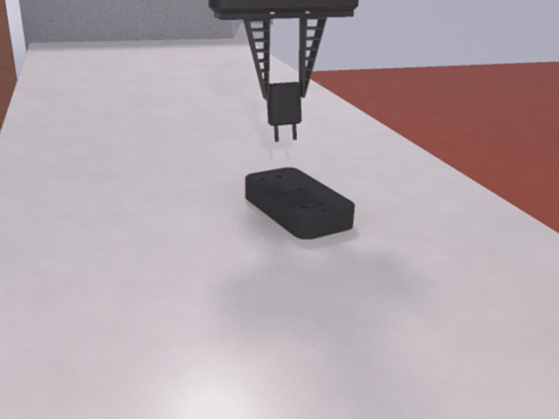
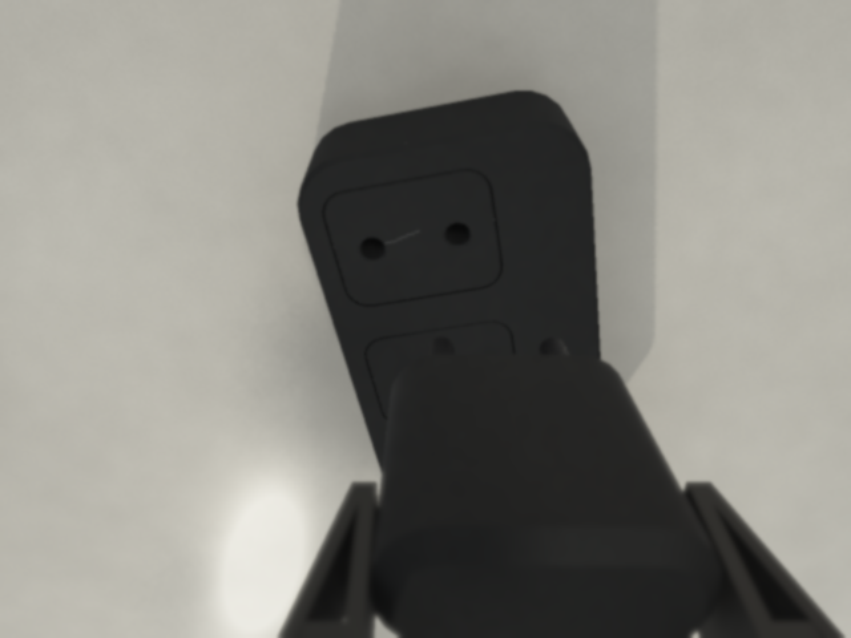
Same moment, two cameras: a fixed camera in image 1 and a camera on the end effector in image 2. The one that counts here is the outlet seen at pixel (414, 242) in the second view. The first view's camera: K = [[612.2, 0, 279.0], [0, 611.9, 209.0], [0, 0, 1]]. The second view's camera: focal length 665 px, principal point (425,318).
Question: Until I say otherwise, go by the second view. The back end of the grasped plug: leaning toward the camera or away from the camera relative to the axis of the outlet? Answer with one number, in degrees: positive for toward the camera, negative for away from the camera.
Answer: +10.7
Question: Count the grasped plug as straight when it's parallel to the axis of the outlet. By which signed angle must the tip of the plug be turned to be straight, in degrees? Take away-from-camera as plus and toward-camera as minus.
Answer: -10.7°
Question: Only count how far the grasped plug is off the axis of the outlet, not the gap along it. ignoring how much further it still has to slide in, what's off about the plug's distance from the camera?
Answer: it's too far
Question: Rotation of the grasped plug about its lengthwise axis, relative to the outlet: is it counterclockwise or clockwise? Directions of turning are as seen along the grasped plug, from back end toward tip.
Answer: Clockwise
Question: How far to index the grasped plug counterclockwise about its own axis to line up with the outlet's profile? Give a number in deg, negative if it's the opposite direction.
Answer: +10.6
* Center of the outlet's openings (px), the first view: (271,177)
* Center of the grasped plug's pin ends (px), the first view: (285,140)
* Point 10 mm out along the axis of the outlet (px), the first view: (271,168)
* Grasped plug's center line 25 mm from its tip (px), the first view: (284,115)
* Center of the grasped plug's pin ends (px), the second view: (496,347)
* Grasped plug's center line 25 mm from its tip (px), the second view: (512,427)
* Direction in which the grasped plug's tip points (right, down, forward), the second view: [0.01, -0.40, 0.92]
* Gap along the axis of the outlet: 0.0378 m
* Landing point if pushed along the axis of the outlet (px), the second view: (480,243)
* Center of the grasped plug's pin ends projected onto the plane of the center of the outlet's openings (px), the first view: (284,176)
